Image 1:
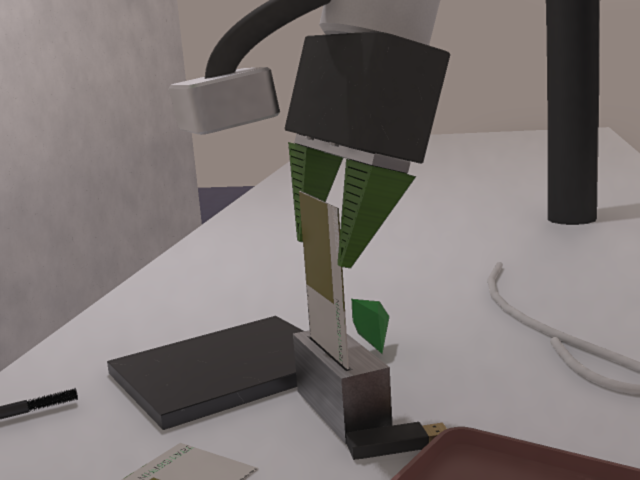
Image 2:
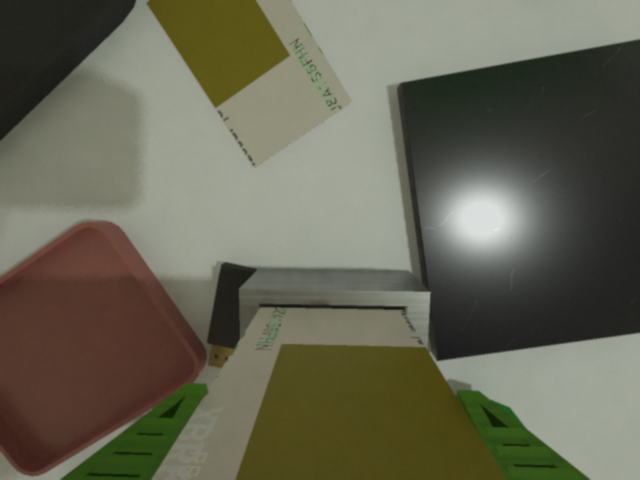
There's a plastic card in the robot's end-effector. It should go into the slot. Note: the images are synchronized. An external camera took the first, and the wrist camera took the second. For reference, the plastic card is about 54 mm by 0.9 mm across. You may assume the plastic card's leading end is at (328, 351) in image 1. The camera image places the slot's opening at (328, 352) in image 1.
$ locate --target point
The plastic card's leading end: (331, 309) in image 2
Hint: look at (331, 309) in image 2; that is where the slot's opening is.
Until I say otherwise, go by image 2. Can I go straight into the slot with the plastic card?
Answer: Yes. It's lined up and straight, so slide it straight in.
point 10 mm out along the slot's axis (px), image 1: (327, 335)
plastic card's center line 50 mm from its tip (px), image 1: (322, 264)
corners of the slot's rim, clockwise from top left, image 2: (258, 305), (405, 307), (405, 314), (259, 311)
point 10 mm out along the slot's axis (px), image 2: (331, 319)
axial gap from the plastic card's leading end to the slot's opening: 0 mm
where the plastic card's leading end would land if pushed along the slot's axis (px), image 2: (331, 309)
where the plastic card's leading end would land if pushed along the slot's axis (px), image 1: (328, 352)
